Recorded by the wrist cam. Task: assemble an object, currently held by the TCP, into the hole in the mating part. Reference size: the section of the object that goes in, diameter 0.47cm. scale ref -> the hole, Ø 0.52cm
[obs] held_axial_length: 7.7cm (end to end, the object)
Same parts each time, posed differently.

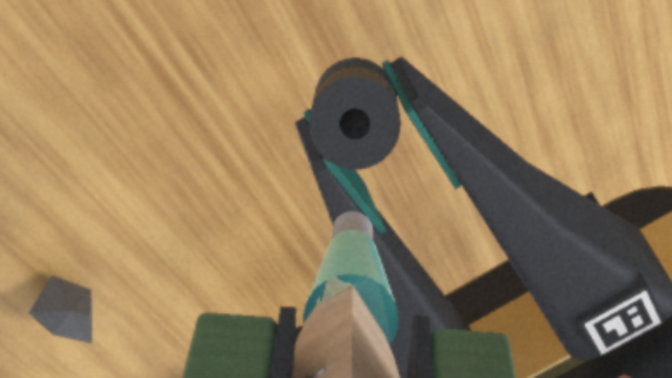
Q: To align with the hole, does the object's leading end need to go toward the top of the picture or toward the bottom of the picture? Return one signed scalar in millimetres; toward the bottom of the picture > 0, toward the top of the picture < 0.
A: 0.0

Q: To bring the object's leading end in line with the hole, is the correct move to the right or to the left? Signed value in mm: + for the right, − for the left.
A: 0.0

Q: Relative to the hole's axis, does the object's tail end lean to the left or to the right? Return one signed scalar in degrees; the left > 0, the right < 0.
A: 0

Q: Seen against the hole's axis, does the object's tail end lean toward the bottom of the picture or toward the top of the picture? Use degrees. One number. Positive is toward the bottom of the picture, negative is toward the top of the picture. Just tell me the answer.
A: 0
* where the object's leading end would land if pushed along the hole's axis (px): x=355, y=124
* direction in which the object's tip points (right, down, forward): [-0.02, -0.41, 0.91]

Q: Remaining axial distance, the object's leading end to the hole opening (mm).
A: Can't tell exactly when looking along the axis: about 55 to 76 mm. A side view would settle it.

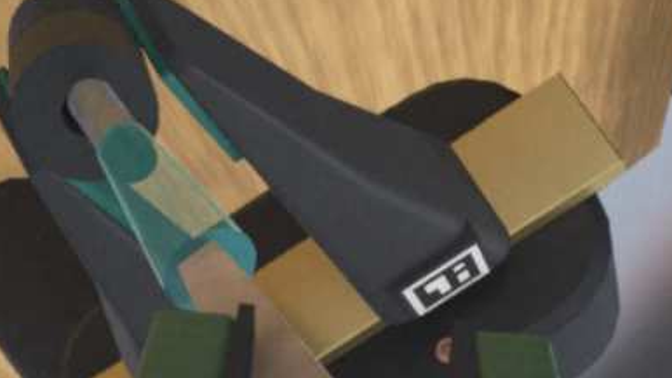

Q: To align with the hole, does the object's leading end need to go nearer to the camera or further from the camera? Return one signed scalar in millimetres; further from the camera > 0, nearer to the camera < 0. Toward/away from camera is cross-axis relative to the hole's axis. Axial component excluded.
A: 3.3

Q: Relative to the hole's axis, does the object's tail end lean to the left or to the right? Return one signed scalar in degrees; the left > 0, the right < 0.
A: -14

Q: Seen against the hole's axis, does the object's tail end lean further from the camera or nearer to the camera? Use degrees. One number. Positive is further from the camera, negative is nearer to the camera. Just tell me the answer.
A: 12
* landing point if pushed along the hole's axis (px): x=84, y=83
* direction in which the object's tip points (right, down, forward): [-0.50, -0.65, 0.58]
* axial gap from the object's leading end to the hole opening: 3.1 mm

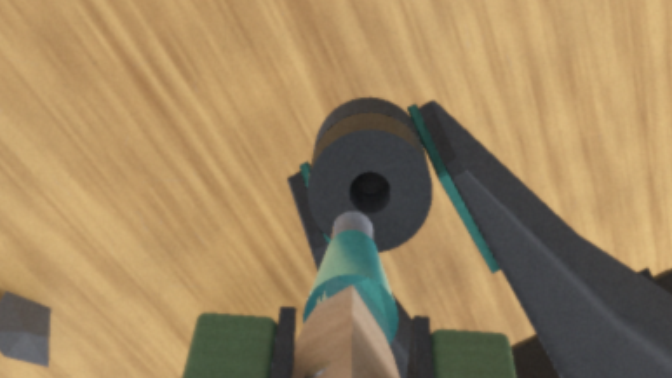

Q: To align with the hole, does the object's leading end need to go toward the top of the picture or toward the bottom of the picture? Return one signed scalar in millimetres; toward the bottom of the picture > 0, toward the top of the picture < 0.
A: -2.0

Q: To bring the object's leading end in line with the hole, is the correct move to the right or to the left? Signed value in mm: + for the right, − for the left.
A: 2.1

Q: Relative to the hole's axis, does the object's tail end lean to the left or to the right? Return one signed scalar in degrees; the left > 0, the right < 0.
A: 0

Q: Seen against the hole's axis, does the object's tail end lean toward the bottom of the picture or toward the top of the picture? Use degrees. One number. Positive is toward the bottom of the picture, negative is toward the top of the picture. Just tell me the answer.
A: 0
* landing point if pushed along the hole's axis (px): x=353, y=209
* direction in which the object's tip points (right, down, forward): [-0.02, -0.41, 0.91]

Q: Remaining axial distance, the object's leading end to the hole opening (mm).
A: Can't tell exactly when looking along the axis: about 2 to 17 mm. A side view would settle it.

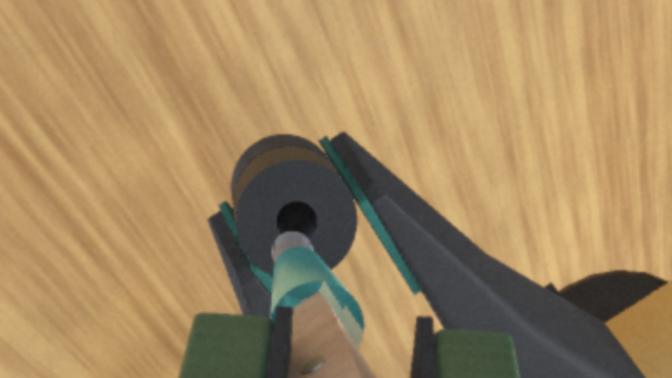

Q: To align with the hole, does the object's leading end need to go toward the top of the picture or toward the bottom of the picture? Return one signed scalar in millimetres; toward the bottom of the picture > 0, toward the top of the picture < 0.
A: -0.7

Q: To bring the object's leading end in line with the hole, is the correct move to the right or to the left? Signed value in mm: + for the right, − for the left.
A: 1.5

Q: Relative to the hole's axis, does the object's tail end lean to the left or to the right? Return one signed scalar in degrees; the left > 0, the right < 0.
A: 0

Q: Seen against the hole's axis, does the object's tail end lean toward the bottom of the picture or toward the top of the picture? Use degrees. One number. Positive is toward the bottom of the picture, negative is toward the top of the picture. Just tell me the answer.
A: 0
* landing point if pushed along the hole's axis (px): x=284, y=227
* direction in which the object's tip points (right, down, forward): [-0.15, -0.36, 0.92]

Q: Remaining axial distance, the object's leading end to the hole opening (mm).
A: Can't tell exactly when looking along the axis: about 4 to 20 mm. A side view would settle it.

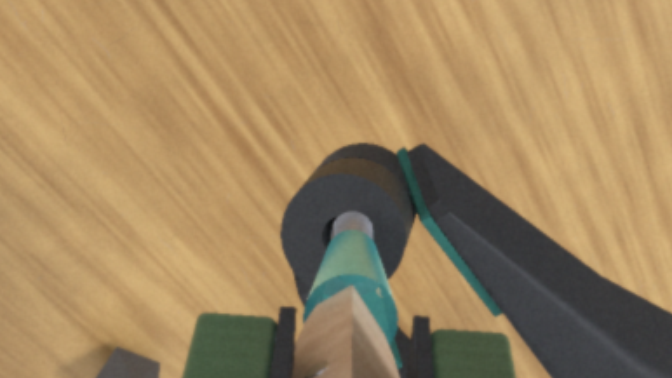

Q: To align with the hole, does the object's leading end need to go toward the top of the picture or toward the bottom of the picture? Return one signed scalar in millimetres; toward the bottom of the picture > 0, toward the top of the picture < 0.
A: 2.4

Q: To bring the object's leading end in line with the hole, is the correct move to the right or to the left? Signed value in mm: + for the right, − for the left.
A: -1.9

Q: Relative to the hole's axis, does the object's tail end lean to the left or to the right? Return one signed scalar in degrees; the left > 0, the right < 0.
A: -7

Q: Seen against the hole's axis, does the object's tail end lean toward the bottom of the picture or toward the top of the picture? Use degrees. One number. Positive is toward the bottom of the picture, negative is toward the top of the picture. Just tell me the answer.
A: 3
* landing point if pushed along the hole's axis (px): x=358, y=217
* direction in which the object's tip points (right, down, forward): [-0.02, -0.41, 0.91]
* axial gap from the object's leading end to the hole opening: 5.7 mm

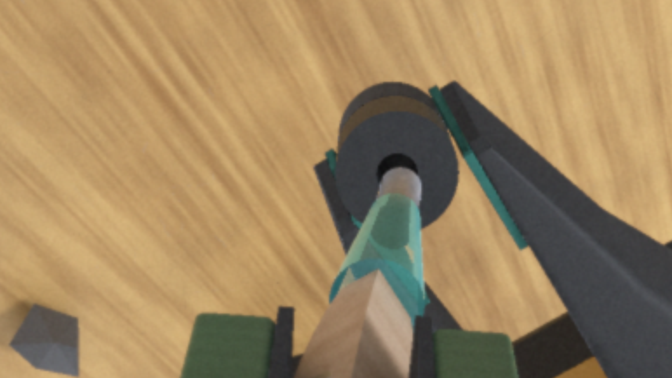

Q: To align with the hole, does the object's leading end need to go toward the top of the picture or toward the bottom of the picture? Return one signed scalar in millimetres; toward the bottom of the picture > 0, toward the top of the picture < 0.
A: 1.6

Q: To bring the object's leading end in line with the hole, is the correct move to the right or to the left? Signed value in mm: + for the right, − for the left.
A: -0.1

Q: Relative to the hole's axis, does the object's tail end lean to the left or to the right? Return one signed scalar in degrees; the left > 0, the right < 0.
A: 6

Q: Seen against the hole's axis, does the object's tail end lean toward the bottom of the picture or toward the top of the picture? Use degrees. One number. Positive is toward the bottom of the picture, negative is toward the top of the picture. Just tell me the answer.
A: 7
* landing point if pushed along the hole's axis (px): x=398, y=161
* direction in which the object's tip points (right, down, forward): [0.09, -0.51, 0.85]

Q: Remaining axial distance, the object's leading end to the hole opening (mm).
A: Can't tell exactly when looking along the axis: about 5 to 20 mm. A side view would settle it.
